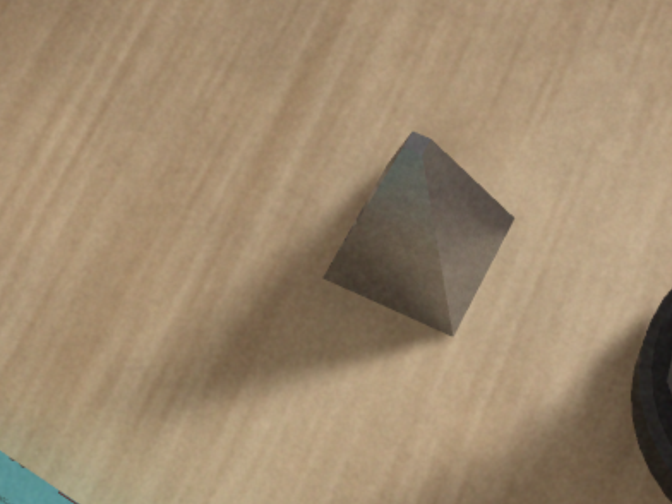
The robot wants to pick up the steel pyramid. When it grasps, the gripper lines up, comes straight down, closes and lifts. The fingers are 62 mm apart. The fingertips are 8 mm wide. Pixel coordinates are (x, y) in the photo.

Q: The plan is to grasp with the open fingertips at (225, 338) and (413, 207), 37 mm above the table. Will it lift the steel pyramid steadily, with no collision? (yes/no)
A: no
